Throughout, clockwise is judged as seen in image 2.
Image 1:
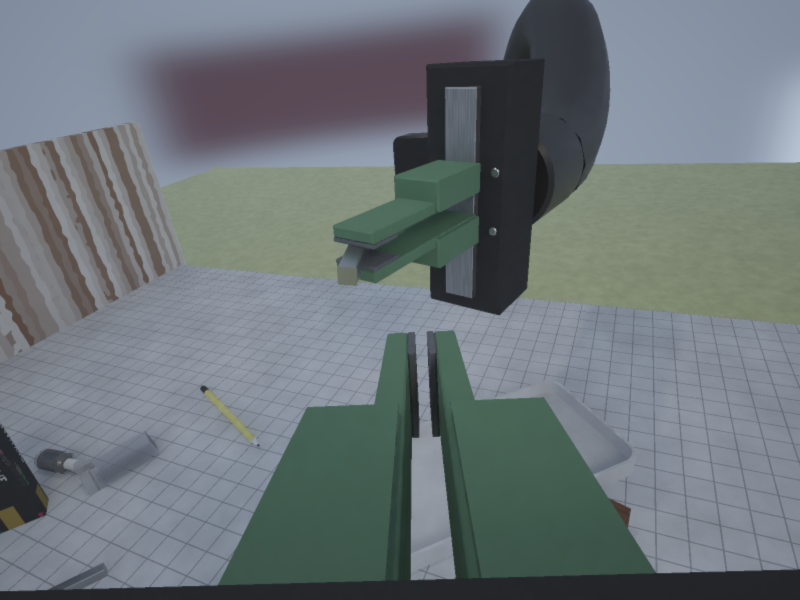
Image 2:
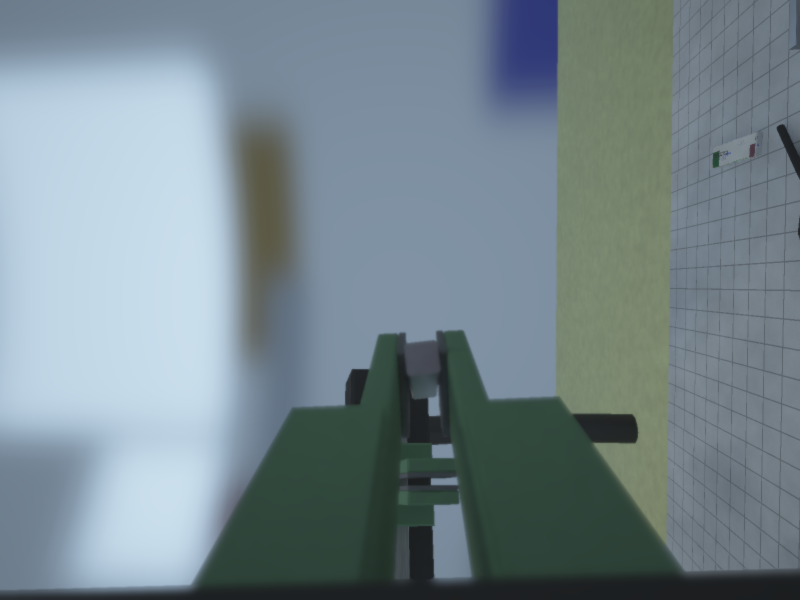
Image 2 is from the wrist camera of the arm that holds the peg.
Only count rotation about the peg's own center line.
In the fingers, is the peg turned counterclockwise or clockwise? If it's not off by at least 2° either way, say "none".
Counterclockwise

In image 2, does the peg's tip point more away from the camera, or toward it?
Away

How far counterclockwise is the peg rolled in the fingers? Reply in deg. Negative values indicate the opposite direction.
4
